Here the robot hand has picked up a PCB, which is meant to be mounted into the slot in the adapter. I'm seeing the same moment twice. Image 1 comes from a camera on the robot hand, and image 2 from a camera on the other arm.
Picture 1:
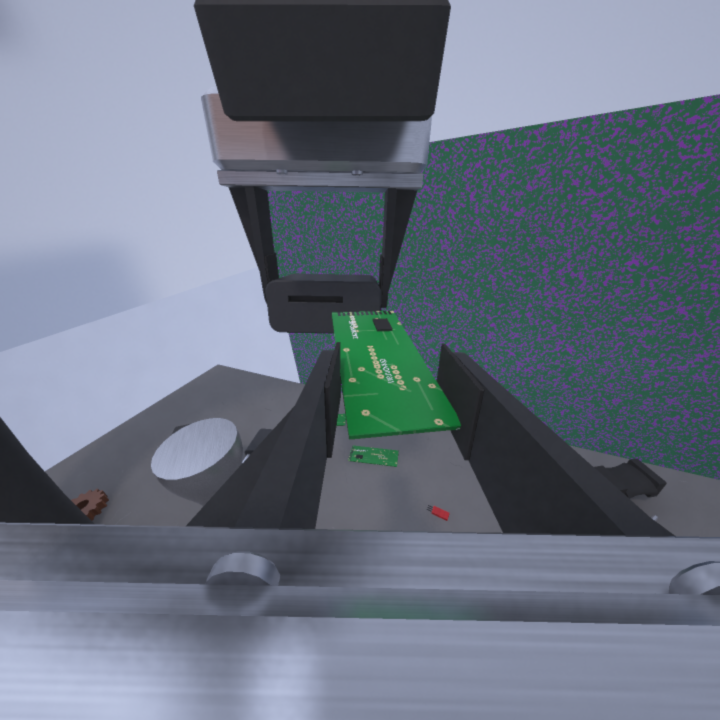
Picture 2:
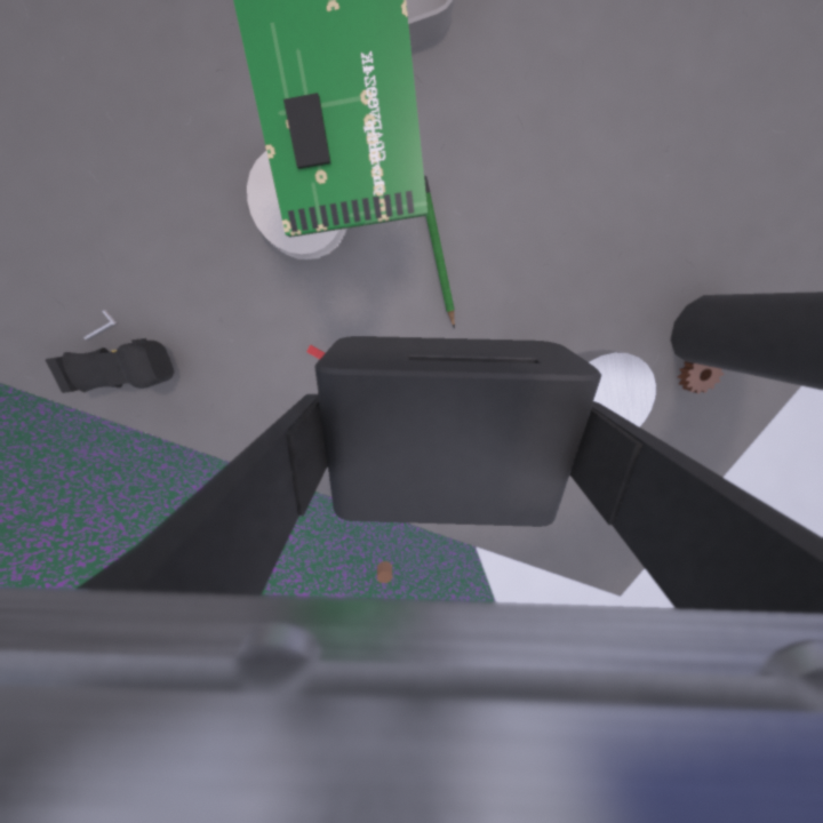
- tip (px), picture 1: (362, 313)
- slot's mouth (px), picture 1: (315, 299)
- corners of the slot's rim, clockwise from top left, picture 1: (288, 295), (342, 296), (343, 302), (288, 302)
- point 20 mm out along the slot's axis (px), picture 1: (308, 307)
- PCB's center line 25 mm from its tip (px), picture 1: (373, 340)
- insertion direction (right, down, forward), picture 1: [0.01, -0.38, 0.93]
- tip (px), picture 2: (356, 226)
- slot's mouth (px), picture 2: (473, 359)
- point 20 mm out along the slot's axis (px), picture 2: (485, 258)
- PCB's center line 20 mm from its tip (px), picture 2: (335, 94)
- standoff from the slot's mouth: 24.9 mm
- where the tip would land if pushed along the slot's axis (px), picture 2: (363, 354)
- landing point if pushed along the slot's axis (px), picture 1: (362, 302)
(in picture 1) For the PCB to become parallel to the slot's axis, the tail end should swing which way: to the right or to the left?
left
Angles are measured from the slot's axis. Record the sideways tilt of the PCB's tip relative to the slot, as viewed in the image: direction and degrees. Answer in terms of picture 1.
Left, 9°
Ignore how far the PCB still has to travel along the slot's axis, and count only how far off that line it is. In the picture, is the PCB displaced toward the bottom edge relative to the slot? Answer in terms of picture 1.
Yes
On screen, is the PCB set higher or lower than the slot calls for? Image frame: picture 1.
lower
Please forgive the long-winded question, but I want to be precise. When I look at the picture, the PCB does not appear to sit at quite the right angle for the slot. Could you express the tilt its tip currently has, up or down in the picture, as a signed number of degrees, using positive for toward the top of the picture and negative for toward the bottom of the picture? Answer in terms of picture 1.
+11°
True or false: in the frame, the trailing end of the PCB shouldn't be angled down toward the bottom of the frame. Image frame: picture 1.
True
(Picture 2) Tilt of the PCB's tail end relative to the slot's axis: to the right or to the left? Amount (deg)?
9° left
